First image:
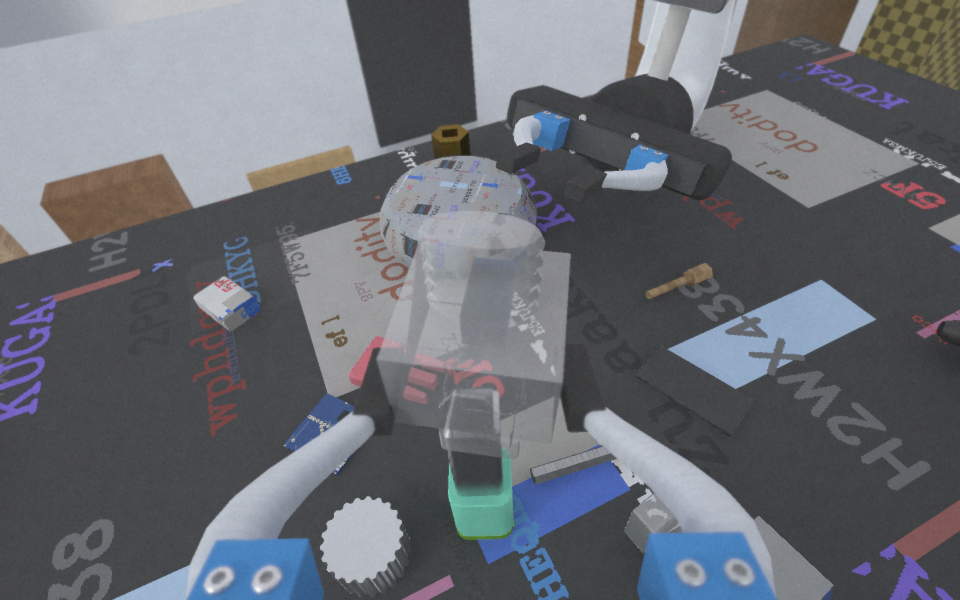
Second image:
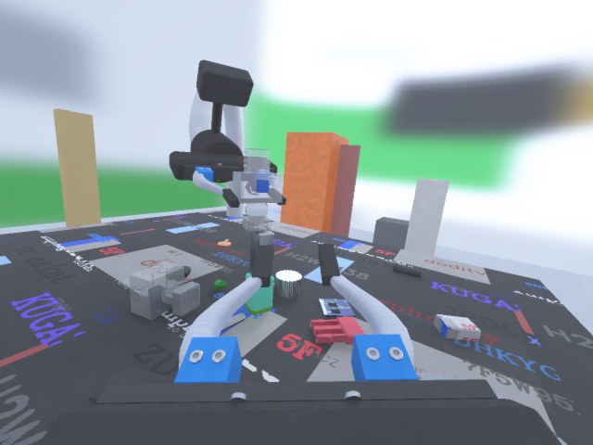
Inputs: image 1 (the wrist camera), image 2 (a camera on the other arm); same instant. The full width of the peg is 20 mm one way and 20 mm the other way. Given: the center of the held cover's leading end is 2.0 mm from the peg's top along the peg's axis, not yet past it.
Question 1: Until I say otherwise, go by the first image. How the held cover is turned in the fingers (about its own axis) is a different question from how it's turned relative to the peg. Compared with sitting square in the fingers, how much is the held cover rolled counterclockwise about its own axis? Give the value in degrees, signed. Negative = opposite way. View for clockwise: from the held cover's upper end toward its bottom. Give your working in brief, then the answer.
Across its bottom, its midline runs from [448, 414] to [522, 424]
Square in the fingers, that would run from [447, 420] to [522, 418]
So it's rolled about 10° clockwise
So: -10
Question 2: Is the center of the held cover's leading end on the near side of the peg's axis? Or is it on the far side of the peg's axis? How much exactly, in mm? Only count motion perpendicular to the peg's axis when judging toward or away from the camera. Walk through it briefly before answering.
The first image: bottom at [484, 419], peg at [470, 408]
The second image: bottom at [256, 228], peg at [262, 230]
Let g be the gap along the axis, d the offset away from the first image's camera, and s the offset to the right in the first image
s ≈ 4.4 mm
In the first image it looks -4.3 mm out along the axis: 0.52 g + 0.85 d - 0.02 s = -4.3
In the second image it looks 2.6 mm out along the axis: 0.97 g - 0.21 d - 0.14 s = 2.6
Solving: g = 2.0 mm, d = -6.2 mm
So: 6.2 mm to the near side
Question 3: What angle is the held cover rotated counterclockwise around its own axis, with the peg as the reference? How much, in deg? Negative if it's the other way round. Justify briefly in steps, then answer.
Across its bottom, its midline runs from [448, 414] to [522, 424]
Matched to the peg, that would run from [447, 420] to [522, 418]
So it's rolled about 10° clockwise
So: -10
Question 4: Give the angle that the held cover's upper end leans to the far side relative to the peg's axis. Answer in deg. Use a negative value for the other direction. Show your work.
If it were straight, the held cover would be seen about 30° from end-on
It's seen about 29° from end-on
Its upper end leans 30 - 29 = 1° to the near side, so its bottom points to the far side
So: -1
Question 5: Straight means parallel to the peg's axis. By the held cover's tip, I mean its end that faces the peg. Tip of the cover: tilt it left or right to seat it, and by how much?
Right by 2°
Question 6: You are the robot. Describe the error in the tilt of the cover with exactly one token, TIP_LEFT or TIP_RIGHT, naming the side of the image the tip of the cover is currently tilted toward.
TIP_LEFT
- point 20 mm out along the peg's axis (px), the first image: [466, 376]
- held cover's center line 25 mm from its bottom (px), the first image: [483, 379]
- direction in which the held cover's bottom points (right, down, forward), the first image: [0.02, 0.67, 0.74]
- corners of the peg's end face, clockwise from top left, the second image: [253, 229], [266, 228], [272, 232], [259, 233]
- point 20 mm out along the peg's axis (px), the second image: [263, 213]
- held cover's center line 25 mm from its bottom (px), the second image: [256, 205]
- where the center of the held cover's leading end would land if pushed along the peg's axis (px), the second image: [256, 229]
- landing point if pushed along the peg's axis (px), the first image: [485, 422]
